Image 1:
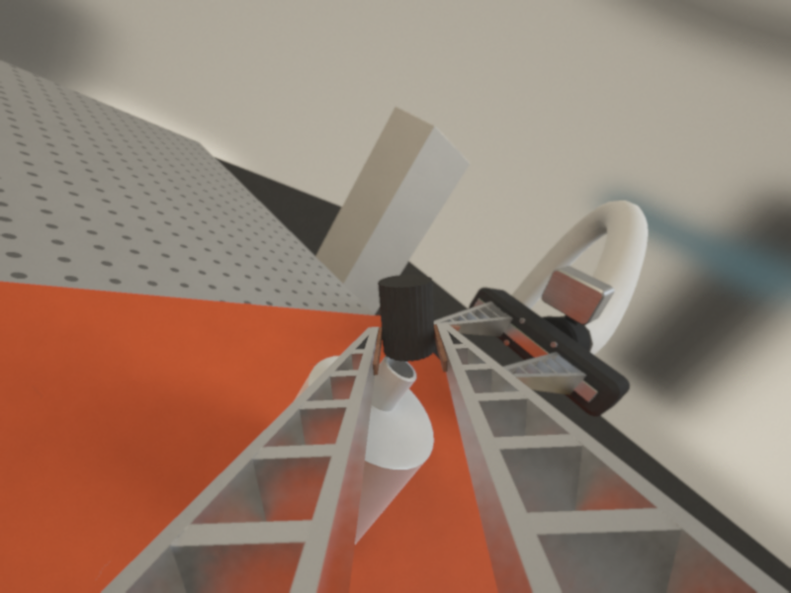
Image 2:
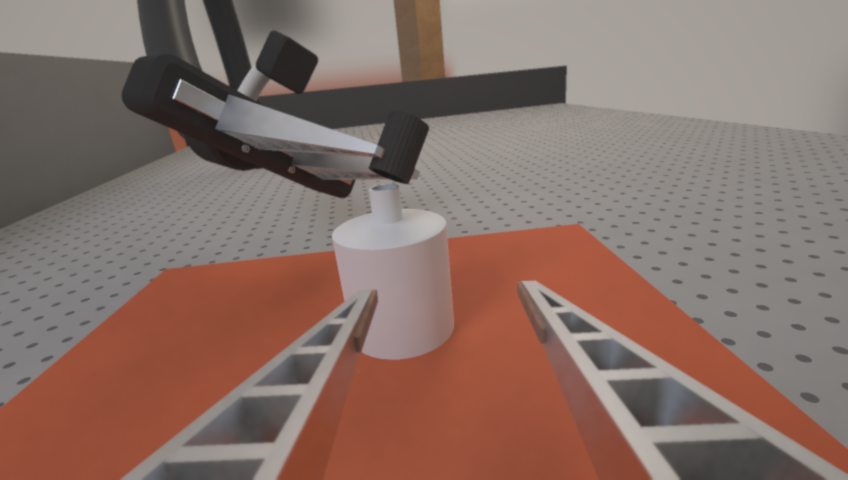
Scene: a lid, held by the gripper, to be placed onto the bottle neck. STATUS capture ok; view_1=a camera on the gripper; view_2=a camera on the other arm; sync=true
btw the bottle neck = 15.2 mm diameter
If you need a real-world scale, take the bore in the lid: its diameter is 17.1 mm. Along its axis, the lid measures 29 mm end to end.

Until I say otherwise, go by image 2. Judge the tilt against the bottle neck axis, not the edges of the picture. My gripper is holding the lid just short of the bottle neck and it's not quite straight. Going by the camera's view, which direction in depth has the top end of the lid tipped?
Away from the camera
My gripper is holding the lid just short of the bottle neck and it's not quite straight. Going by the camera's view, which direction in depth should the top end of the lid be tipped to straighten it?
Toward the camera
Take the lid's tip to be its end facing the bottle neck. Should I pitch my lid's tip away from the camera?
Yes.
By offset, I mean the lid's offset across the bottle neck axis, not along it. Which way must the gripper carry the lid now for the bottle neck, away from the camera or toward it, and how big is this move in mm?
Away from the camera, 3.7 mm.
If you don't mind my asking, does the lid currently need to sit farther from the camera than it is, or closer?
farther
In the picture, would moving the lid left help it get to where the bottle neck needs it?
Yes
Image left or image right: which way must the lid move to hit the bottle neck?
Image left
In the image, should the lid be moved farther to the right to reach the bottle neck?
No
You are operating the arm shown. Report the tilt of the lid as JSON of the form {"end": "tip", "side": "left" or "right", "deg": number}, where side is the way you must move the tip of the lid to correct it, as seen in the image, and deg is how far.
{"end": "tip", "side": "right", "deg": 28}
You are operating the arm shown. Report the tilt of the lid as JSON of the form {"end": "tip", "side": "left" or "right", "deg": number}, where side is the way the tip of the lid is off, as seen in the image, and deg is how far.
{"end": "tip", "side": "left", "deg": 28}
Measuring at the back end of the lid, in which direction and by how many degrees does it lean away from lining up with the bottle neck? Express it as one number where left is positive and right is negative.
-28°
